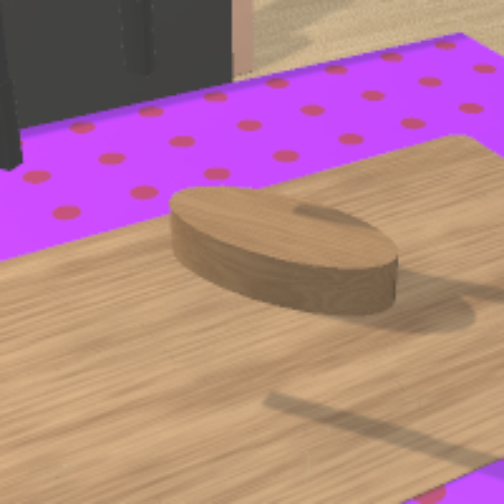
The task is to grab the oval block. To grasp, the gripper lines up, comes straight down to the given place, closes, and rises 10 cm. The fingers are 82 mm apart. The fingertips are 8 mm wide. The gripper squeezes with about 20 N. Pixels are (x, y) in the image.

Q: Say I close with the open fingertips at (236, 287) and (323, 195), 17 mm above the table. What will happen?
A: It's held firmly, and lifts cleanly.
